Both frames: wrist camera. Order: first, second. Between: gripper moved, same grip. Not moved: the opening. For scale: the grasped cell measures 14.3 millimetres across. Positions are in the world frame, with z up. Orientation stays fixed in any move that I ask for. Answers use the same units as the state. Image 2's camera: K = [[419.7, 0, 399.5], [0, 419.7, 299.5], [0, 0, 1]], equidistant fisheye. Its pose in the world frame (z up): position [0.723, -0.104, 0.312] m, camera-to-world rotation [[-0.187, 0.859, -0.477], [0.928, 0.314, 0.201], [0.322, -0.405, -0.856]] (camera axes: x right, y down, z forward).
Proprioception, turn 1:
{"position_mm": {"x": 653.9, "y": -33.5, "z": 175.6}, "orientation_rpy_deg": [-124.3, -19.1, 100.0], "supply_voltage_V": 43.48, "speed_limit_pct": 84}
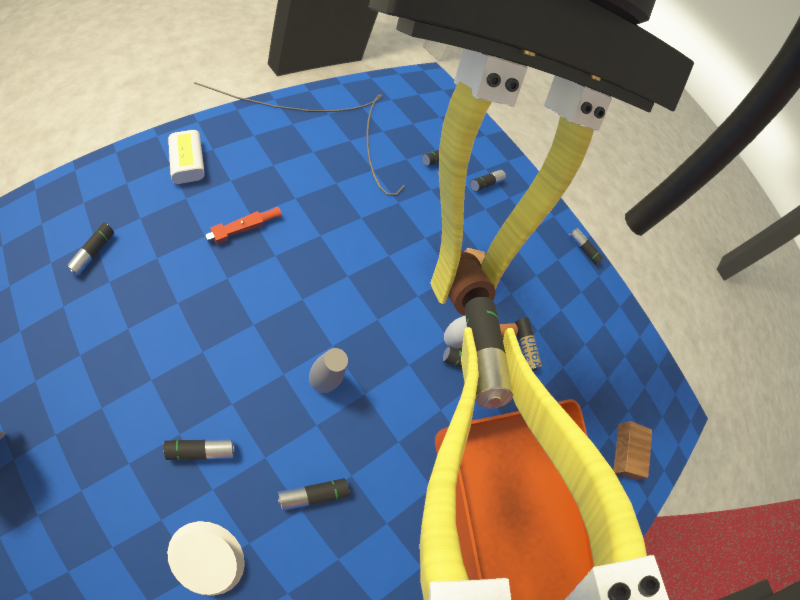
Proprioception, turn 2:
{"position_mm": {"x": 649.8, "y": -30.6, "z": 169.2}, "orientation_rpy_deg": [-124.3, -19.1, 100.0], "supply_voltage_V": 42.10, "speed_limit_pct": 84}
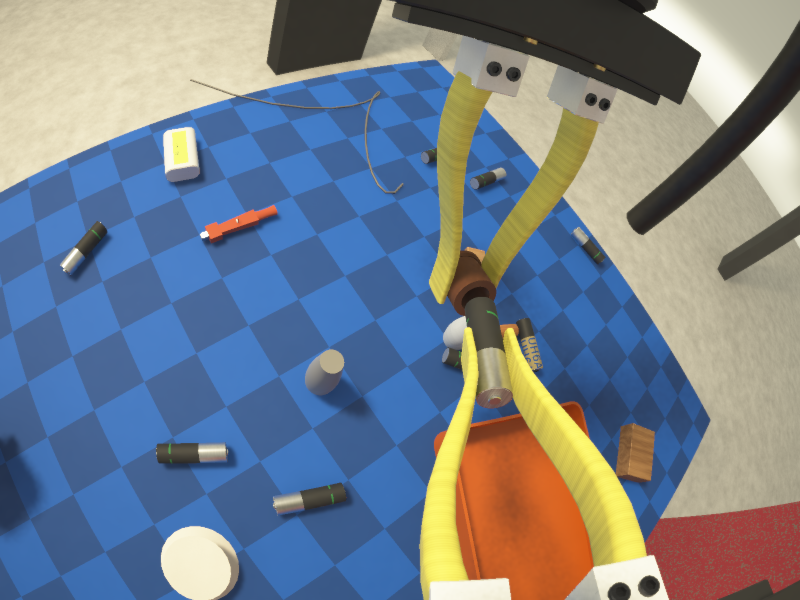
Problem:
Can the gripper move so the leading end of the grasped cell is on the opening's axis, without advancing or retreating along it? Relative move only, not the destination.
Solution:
{"x": 0.0, "y": 3.5, "z": -2.4}
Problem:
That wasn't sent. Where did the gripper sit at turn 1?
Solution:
{"x": 653.9, "y": -33.5, "z": 175.6}
